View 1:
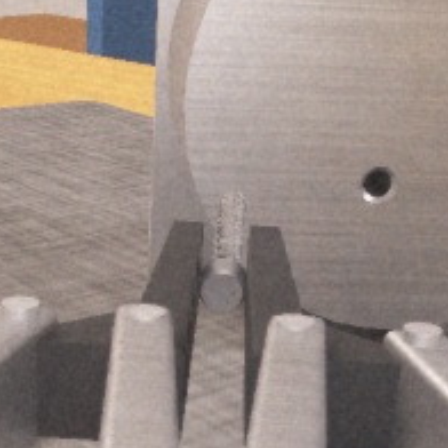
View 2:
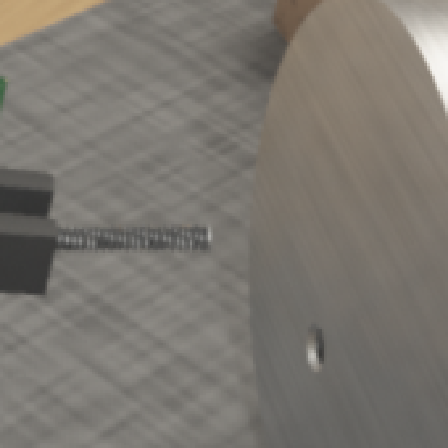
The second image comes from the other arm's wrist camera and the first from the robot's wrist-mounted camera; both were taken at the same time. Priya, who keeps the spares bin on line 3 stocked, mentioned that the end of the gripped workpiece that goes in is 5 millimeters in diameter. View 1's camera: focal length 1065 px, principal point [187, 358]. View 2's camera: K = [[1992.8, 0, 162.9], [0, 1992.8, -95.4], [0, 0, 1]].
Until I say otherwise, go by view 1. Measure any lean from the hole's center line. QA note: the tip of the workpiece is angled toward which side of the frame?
Right
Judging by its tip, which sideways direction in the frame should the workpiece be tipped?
Left
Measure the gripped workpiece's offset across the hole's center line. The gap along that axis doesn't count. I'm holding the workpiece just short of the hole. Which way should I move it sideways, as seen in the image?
Right.
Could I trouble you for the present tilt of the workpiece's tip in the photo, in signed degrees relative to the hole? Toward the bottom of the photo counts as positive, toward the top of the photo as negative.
-6°
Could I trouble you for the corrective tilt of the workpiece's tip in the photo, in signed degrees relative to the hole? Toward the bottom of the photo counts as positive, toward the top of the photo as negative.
+6°
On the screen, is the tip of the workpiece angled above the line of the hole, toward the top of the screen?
Yes
